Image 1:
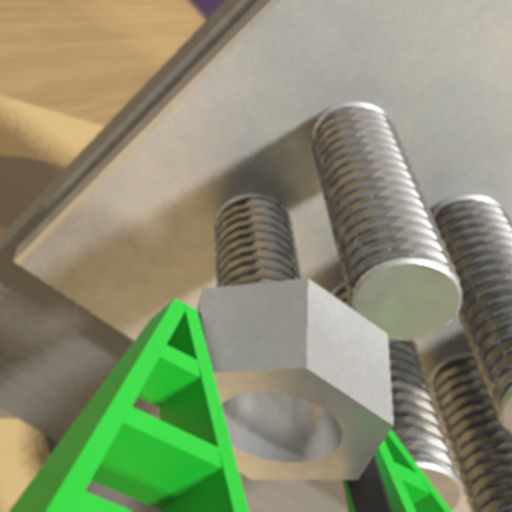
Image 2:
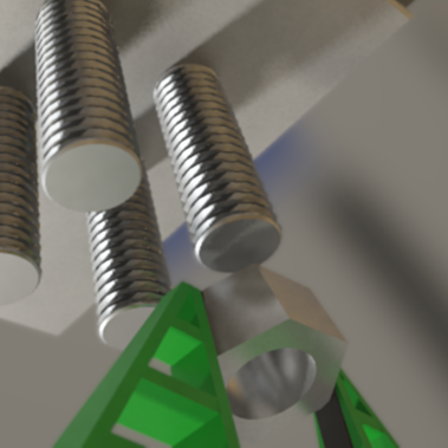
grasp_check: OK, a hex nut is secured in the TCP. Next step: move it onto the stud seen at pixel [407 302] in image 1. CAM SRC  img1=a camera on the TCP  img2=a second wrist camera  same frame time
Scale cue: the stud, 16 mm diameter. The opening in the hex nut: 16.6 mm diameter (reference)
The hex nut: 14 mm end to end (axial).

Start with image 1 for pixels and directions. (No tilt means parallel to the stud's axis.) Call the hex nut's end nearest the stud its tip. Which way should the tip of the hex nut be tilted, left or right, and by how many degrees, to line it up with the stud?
Left, 10 degrees
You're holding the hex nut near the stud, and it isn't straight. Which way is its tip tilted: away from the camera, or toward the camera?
toward
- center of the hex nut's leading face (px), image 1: (281, 339)
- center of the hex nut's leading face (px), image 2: (238, 324)
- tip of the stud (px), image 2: (139, 329)
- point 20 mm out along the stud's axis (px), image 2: (157, 436)
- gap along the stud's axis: 4 mm
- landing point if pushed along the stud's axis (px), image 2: (233, 305)
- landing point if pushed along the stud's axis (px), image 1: (278, 318)
